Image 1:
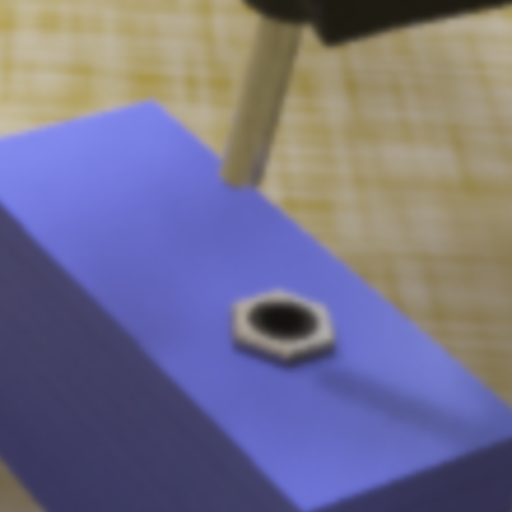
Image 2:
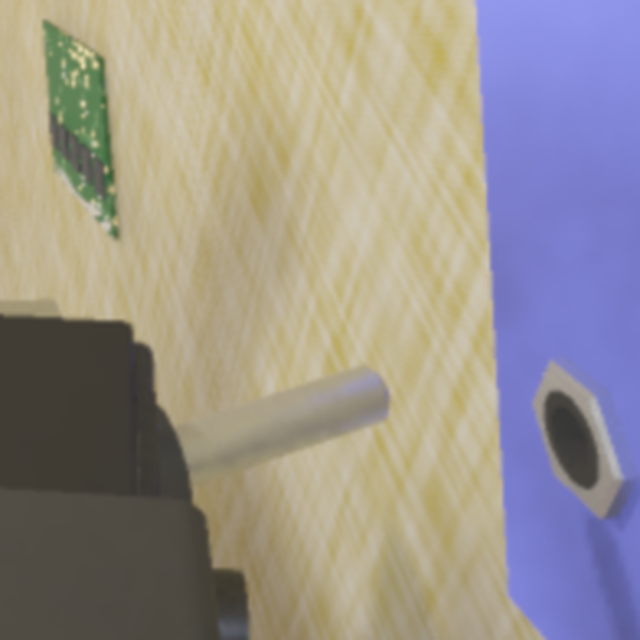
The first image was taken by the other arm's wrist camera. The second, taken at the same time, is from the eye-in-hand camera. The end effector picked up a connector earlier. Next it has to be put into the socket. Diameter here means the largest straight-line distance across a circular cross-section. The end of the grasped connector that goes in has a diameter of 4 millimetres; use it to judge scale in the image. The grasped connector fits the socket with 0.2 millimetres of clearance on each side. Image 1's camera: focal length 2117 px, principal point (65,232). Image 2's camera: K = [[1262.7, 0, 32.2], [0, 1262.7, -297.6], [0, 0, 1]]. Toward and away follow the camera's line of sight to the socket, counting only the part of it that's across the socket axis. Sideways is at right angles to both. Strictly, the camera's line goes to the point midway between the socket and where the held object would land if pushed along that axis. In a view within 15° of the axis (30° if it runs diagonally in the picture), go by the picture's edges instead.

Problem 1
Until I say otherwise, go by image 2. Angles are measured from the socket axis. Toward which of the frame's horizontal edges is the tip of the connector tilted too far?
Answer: Toward the top edge

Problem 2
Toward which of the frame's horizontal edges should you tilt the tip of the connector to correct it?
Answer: Toward the bottom edge

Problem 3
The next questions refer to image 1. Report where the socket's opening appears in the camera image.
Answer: (283,320)

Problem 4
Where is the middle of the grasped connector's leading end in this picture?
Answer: (239,183)

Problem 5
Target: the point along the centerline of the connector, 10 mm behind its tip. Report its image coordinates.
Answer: (264,85)

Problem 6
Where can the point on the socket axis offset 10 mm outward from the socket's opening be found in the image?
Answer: (295,229)

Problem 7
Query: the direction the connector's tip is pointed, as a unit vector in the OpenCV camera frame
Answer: [-0.18, 0.84, 0.52]

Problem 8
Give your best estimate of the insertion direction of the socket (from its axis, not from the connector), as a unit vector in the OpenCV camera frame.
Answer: [-0.06, 0.83, 0.55]

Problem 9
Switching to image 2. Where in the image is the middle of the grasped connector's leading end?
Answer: (379,390)

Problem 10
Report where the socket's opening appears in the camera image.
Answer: (571,438)

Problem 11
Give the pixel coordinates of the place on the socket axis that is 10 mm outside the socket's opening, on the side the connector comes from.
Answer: (452,464)

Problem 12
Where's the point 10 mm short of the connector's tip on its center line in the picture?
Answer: (264,429)

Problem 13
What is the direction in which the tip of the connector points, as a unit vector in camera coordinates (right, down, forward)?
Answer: [0.94, -0.10, 0.33]

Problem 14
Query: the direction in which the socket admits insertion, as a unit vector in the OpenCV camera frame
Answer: [0.97, -0.06, 0.22]

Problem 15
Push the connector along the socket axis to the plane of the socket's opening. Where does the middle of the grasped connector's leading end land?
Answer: (537,359)

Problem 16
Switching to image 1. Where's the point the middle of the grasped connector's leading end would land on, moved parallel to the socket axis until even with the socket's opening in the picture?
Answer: (224,307)

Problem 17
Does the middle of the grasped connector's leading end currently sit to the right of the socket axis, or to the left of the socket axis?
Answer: left
